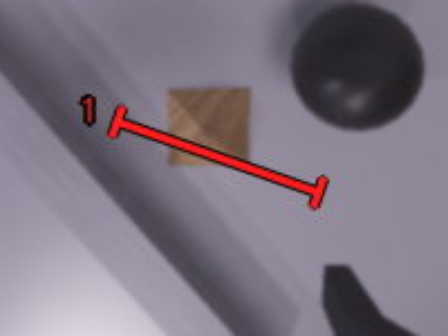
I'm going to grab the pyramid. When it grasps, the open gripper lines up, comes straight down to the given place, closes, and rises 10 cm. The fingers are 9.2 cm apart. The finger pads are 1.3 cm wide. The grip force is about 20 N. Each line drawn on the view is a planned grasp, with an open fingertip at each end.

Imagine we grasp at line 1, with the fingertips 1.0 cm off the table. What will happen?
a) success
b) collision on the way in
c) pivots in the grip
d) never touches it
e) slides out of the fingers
e
